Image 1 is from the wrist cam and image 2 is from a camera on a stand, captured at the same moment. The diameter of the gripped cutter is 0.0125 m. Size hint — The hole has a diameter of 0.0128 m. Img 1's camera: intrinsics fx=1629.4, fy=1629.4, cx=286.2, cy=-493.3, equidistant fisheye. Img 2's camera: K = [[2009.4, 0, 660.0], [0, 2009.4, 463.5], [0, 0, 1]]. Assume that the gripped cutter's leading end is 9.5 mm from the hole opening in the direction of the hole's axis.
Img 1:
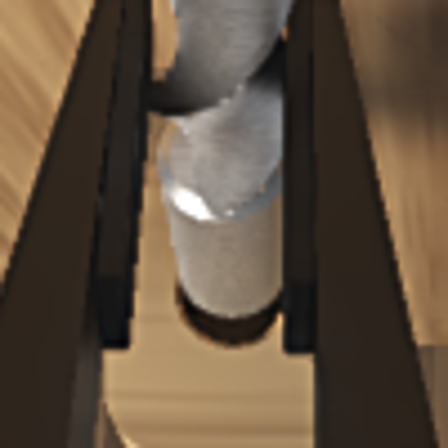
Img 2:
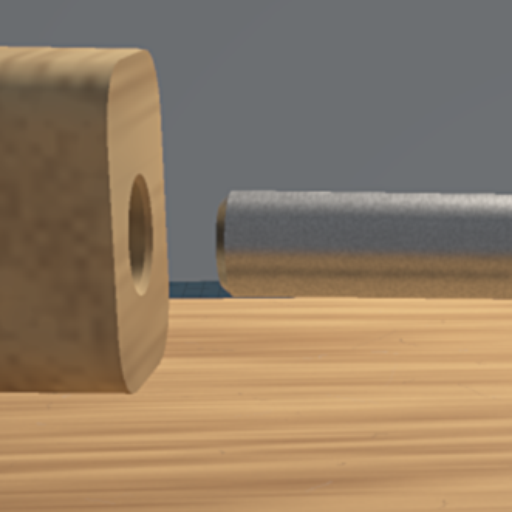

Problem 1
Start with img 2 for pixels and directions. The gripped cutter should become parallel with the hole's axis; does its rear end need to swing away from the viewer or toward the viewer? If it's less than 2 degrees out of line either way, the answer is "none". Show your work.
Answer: If it were straight, the gripped cutter would be seen about 81° from end-on
It's seen about 81° from end-on
Its rear end leans 81 - 81 = 0°
=> none
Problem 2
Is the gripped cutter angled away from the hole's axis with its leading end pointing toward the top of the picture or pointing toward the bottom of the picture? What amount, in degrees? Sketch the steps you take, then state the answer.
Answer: Leading end at (222, 243)
30 mm back along its center line: (477, 247)
If it were straight, that would be at (477, 247)
The difference has a component of 0.0 px toward the top of the picture
At about 8.44 px/mm, that's 0.0 / 8.44 = 0.0 mm
Its rear end leans asin(0.0 / 30) = 0° that way
=> 0 degrees
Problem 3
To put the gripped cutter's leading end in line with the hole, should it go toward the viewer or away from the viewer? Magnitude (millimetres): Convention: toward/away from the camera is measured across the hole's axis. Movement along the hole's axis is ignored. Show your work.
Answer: Img 2: leading end at (222, 243), hole at (140, 234)
Img 1: leading end at (232, 269), hole at (233, 293)
Let g be the gap along the axis, d the offset away from img 2's camera, and s the offset downward in img 2
s ≈ 0.9 mm
In img 2 it looks 9.3 mm out along the axis: 0.98 g + 0.2 d = 9.3
In img 1 it looks 0.2 mm across the axis (right is positive): -0.96 d + 0.27 s = 0.2
Solving: g = 9.5 mm, d = 0.0 mm
=> 0.0 mm
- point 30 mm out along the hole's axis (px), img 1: (228, 233)
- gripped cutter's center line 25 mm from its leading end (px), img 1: (228, 214)
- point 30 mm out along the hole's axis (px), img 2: (396, 238)
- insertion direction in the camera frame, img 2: [-1.00, -0.01, -0.05]
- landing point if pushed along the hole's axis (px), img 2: (141, 242)
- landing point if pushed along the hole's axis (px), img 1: (233, 286)
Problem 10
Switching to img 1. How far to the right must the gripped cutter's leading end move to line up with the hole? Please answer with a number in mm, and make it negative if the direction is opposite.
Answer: -0.1
